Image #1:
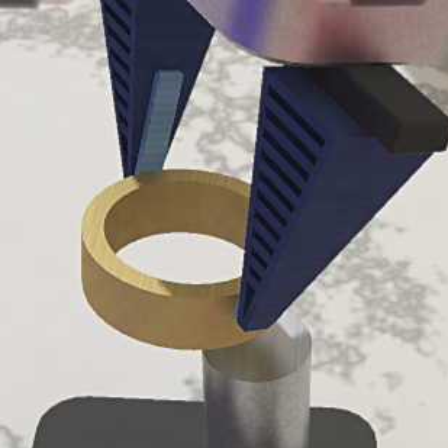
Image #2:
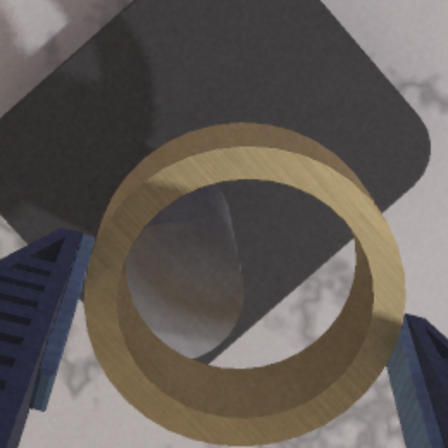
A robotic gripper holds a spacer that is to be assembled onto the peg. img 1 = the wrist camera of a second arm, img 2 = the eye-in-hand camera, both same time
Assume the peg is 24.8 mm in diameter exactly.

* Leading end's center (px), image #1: (187, 282)
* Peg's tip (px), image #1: (256, 341)
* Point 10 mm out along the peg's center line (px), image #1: (256, 309)
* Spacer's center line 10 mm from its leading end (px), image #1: (189, 245)
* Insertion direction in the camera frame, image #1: [-0.05, 0.66, 0.75]
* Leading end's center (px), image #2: (241, 263)
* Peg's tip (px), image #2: (172, 292)
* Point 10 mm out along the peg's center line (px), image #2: (171, 311)
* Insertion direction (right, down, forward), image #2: [-0.06, -0.09, 0.99]
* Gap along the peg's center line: 17.5 mm
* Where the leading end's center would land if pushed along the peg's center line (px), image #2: (235, 235)
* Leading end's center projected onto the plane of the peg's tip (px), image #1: (190, 340)
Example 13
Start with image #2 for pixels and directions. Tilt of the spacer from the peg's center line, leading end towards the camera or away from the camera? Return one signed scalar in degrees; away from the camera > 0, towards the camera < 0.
-7
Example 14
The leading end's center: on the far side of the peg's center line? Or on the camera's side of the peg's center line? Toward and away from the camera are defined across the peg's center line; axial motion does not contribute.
Camera's side
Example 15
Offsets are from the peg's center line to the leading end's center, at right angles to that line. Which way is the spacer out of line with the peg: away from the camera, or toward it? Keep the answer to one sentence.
It is out of line toward the camera.
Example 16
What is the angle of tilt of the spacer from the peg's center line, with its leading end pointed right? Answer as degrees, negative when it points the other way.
1
